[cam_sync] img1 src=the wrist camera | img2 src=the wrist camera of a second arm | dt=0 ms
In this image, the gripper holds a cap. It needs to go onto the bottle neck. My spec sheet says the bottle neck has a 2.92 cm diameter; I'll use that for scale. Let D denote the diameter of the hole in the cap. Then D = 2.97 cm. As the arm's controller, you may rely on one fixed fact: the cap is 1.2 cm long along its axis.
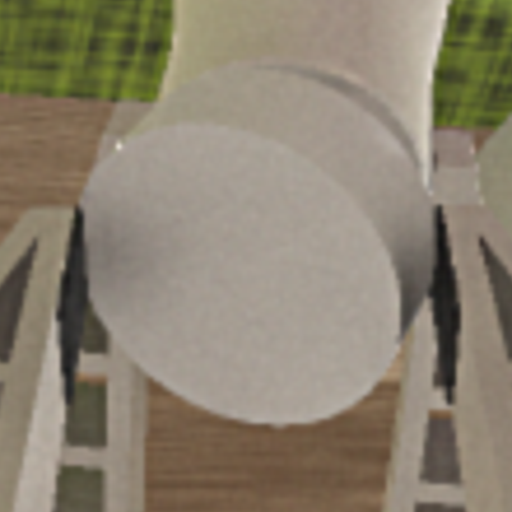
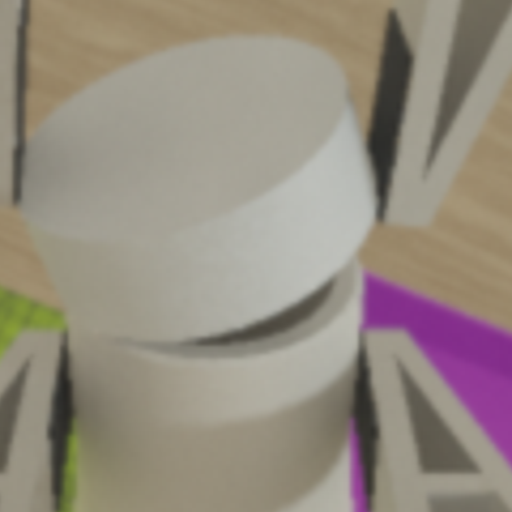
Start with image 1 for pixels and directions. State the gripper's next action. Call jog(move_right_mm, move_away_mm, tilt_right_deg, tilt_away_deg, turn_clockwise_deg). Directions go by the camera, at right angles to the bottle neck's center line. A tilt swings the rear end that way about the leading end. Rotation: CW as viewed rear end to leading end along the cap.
jog(-0.1, -0.2, 17, -3, 0)

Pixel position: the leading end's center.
(279, 218)

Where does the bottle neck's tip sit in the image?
(282, 190)

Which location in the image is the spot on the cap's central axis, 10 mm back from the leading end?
(239, 272)

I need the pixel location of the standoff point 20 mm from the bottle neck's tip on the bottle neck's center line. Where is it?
(265, 306)

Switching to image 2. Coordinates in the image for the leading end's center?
(214, 229)

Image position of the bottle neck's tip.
(213, 269)

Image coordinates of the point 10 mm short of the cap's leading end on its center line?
(182, 144)

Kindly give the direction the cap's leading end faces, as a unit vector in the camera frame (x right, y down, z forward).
[0.29, 0.77, 0.57]

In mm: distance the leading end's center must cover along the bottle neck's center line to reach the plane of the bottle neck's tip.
4.8 mm

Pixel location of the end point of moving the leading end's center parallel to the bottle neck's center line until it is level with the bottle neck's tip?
(214, 270)

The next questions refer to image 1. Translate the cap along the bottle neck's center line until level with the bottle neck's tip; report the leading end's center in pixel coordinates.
(283, 192)
